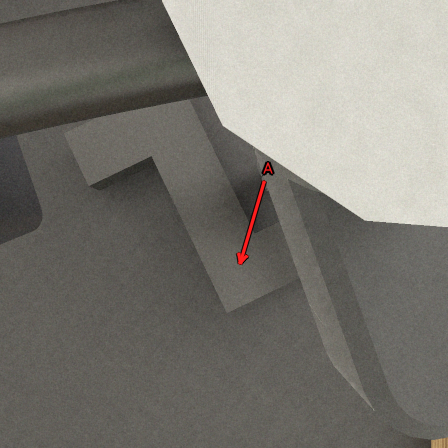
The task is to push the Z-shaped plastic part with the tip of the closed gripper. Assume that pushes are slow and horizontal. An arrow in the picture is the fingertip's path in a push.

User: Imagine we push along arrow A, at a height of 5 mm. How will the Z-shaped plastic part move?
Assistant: It slides, and turns clockwise by about 20° (seen from above).
